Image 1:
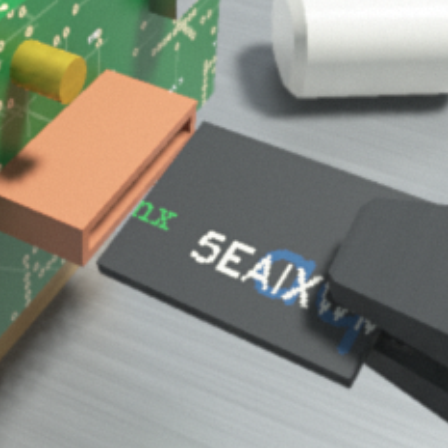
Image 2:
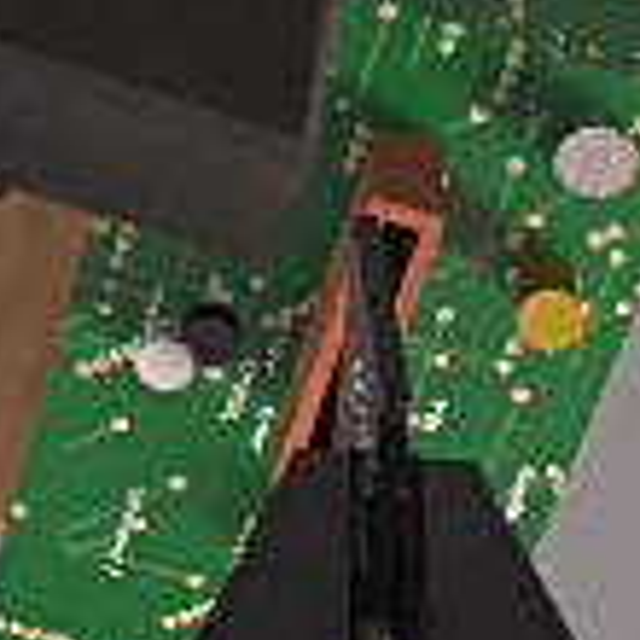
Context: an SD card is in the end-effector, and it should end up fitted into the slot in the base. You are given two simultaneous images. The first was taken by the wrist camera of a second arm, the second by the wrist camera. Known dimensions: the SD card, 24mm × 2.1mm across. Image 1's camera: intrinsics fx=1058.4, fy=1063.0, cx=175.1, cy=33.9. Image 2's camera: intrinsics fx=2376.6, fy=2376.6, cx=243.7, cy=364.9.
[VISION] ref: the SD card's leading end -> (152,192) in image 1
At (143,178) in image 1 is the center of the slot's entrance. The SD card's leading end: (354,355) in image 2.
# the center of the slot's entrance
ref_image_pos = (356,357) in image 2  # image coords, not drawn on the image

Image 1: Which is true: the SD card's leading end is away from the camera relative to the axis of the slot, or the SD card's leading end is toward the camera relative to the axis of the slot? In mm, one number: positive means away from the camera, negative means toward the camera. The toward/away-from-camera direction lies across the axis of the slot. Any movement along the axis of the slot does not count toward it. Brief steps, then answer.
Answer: Image 1: leading end at (152,192), slot at (143,178)
Image 2: leading end at (354,355), slot at (356,357)
Let g be the gap along the axis, d the offset away from image 1's camera, and s the offset downward in image 1
s ≈ 1.2 mm
In image 1 it looks 1.6 mm out along the axis: 0.93 g + 0.37 d = 1.6
In image 2 it looks -0.2 mm across the axis (right is positive): -0.85 d - 0.52 s = -0.2
Solving: g = 1.9 mm, d = -0.5 mm
Final answer: -0.5
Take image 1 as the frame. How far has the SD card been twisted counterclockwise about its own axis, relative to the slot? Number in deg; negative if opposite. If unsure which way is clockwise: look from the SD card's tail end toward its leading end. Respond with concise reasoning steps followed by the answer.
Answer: Across its leading end, its midline runs from (96,267) to (203,125)
Matched to the slot, that would run from (93,251) to (205,141)
So it's rolled about 13° counterclockwise
Final answer: +13
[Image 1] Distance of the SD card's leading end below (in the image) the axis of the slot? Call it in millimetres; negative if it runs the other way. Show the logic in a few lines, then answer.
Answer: Leading end at (152,192), slot at (143,178)
Gap along the axis ≈ 2.0 mm
Pushed straight in, it lands at (138,187)
Its miss has a component of 9.7 px down in the image
Scale that way ≈ 8.26 px/mm
Offset = 9.7 / 8.26 = 1.2 mm
Final answer: +1.2
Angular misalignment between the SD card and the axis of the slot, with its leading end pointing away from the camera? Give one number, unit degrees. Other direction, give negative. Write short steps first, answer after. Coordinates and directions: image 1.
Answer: If it were straight, the SD card would be seen about 69° from end-on
It's seen about 63° from end-on
Its tail end leans 69 - 63 = 6° toward the camera, so its leading end points away from the camera
Final answer: +6
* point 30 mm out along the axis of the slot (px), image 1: (375,269)
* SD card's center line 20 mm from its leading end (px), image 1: (299,252)
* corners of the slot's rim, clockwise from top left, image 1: (191,115), (190,133), (89,250), (89,231)
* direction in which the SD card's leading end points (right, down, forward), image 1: [-0.83, -0.26, 0.49]
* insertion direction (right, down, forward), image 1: [-0.88, -0.28, 0.38]
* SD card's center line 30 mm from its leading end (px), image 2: (380,544)
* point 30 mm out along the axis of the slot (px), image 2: (339,567)
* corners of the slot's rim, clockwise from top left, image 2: (385,219), (422,230), (328,486), (294,476)
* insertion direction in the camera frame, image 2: [0.08, -0.49, 0.87]
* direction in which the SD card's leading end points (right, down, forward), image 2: [-0.02, -0.43, 0.90]
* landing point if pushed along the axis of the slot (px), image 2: (355,343)
